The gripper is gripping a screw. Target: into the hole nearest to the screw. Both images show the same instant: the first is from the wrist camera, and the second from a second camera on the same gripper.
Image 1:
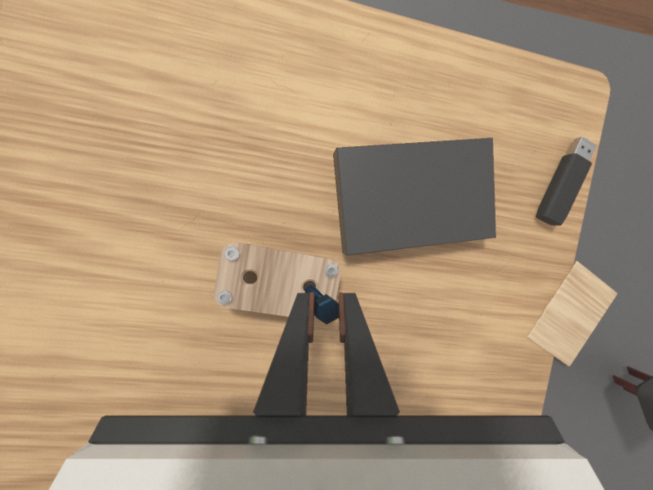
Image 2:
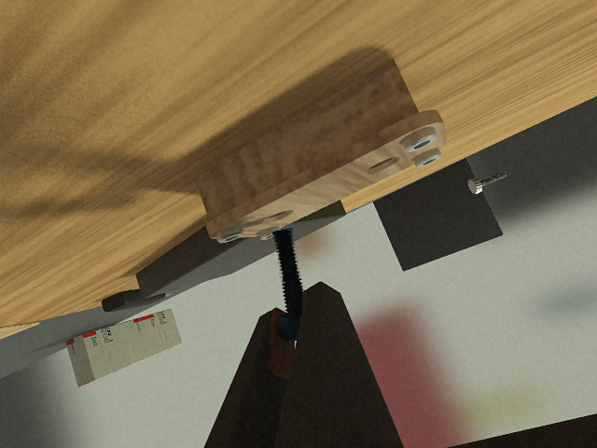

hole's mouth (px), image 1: (309, 287)
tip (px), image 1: (310, 290)
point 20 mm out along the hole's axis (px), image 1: (312, 299)
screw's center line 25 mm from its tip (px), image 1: (326, 309)
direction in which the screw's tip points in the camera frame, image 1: [-0.32, -0.12, 0.94]
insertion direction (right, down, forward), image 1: [-0.13, -0.08, 0.99]
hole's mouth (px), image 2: (277, 217)
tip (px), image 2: (282, 230)
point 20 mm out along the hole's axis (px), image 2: (305, 287)
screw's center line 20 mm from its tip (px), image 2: (295, 305)
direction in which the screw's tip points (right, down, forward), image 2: [-0.18, -0.98, 0.09]
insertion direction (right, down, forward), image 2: [-0.36, -0.92, 0.16]
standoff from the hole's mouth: 4 mm
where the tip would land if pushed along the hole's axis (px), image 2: (277, 217)
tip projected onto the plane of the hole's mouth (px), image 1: (309, 288)
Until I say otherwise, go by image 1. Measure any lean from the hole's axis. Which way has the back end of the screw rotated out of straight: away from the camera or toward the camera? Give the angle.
Away from the camera, 5.0°
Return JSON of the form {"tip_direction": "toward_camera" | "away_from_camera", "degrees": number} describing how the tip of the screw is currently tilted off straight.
{"tip_direction": "toward_camera", "degrees": 5.0}
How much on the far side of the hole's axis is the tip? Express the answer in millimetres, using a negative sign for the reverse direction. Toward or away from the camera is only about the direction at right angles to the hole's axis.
0
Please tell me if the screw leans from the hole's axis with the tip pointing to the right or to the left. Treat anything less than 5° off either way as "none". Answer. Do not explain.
left
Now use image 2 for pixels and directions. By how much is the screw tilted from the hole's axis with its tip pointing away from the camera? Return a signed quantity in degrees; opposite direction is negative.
-4.6
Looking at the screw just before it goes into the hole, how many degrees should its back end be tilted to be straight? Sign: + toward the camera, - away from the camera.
+4.6°
